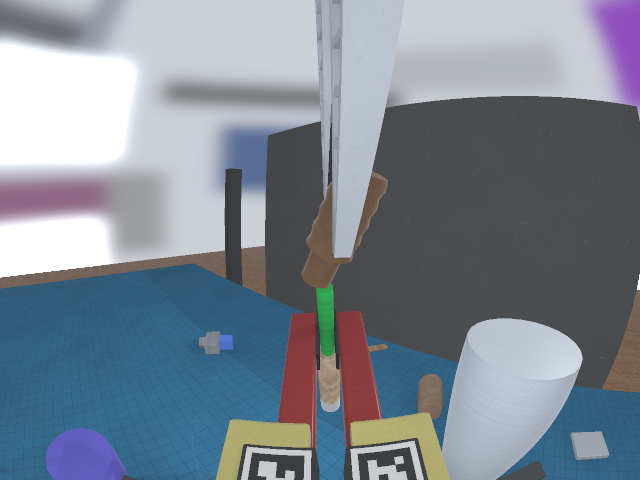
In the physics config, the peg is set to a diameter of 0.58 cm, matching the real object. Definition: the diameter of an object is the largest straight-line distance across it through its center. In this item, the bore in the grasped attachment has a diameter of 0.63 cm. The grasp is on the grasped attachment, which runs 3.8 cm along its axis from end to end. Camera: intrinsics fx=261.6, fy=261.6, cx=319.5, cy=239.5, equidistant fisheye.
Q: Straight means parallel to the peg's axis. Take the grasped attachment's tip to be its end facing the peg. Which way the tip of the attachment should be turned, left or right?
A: It should be turned to the right.
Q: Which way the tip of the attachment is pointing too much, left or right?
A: It points too much to the left.
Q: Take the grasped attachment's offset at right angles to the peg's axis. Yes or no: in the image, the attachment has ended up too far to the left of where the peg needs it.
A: Yes
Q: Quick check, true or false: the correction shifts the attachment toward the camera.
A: False
